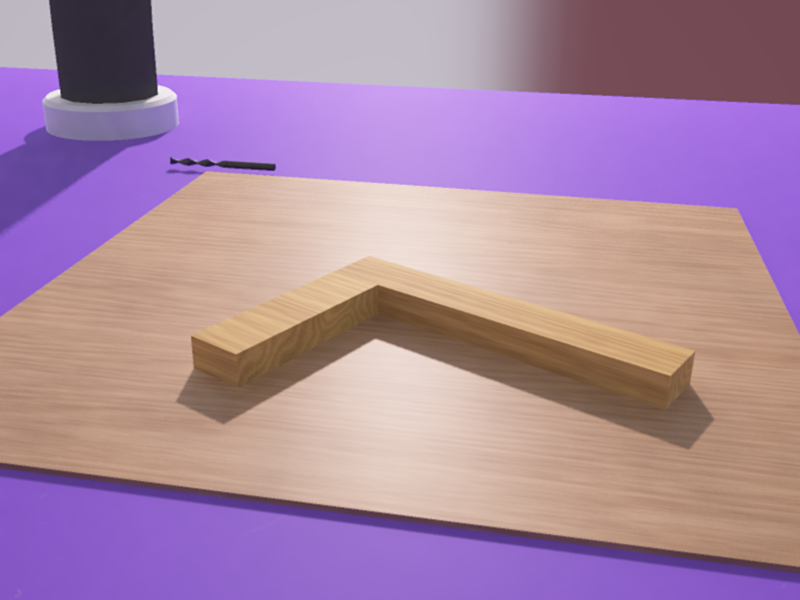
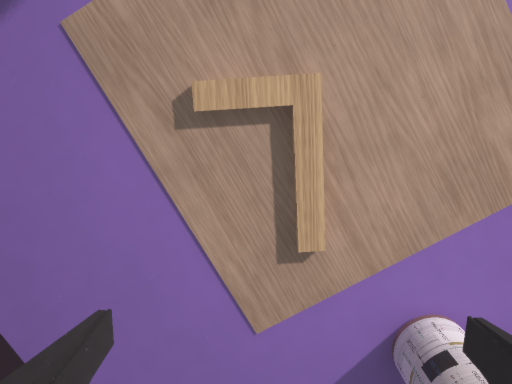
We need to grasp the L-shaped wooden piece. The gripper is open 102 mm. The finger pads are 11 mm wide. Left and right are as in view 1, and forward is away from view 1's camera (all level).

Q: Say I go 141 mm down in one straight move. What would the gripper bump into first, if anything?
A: Nothing
